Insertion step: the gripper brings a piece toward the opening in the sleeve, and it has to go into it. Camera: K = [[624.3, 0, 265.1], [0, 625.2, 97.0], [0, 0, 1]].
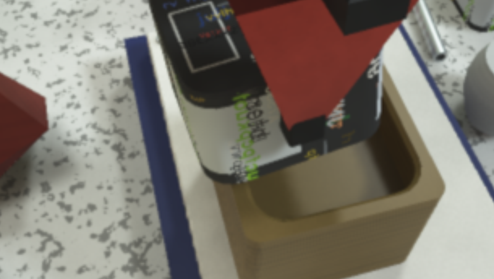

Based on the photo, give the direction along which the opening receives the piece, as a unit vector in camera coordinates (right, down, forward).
[-0.04, 0.60, 0.80]
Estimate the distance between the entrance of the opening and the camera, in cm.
16.1 cm
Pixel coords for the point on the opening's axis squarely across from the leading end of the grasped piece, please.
(325, 94)
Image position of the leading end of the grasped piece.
(270, 100)
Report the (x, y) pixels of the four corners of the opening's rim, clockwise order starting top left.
(219, 84), (364, 55), (426, 183), (261, 224)
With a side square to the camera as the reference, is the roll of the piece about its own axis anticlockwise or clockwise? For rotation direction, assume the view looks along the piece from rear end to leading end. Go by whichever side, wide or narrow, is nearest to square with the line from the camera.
Anticlockwise
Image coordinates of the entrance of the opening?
(318, 131)
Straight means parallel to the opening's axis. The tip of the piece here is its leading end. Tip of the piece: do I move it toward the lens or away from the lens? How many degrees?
Away from the lens, 7.0°
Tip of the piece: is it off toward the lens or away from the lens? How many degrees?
Toward the lens, 7.0°
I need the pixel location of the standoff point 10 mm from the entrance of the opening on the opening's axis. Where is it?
(322, 108)
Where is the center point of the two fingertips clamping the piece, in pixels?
(259, 47)
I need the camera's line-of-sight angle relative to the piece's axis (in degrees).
44.7°
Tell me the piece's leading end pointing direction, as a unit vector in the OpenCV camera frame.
[0.09, 0.70, 0.71]
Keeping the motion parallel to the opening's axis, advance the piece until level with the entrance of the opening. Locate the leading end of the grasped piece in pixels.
(267, 137)
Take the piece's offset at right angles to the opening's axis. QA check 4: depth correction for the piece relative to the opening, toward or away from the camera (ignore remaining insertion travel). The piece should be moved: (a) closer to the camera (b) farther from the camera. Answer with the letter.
b
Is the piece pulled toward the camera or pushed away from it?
pulled
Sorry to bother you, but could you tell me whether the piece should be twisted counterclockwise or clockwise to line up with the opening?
Clockwise
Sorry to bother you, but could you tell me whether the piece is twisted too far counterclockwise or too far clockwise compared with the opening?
Counterclockwise
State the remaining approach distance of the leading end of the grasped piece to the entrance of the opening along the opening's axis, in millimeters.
16.0 mm
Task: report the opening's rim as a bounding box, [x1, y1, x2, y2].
[219, 55, 426, 224]
